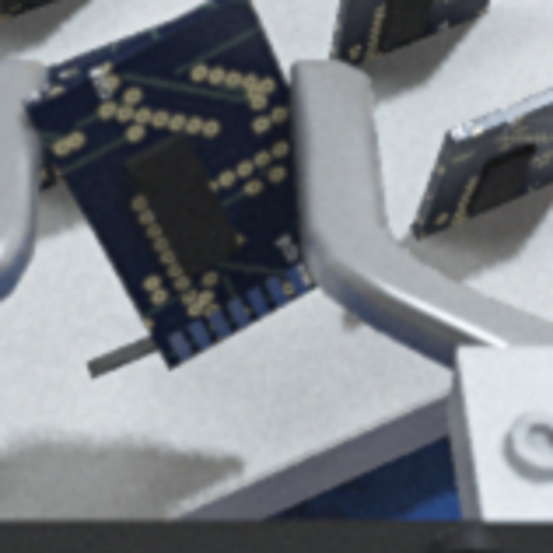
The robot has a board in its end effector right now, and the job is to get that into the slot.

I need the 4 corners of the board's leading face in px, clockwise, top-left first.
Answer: (164, 360), (359, 250), (366, 261), (170, 372)

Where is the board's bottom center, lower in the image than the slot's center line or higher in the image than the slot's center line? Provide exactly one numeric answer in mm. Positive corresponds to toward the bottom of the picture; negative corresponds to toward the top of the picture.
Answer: 6

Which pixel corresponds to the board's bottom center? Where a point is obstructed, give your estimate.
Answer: (265, 311)

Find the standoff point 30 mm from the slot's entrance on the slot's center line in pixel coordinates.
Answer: (180, 242)

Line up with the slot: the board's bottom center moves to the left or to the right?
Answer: Left

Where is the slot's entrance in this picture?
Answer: (178, 332)

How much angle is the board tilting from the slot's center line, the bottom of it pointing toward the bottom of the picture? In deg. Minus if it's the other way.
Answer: 23

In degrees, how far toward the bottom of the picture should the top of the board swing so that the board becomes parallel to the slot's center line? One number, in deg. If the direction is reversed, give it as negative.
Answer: 23

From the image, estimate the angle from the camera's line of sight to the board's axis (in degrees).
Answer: 43

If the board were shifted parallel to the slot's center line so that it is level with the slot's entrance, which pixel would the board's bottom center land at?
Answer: (252, 391)

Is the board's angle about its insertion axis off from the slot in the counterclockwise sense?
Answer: Yes.

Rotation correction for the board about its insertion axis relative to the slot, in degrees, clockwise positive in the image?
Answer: +2

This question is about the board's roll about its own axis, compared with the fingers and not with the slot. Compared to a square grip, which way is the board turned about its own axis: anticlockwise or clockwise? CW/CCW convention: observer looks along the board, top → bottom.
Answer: Anticlockwise

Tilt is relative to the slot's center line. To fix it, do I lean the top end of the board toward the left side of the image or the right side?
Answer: Right side
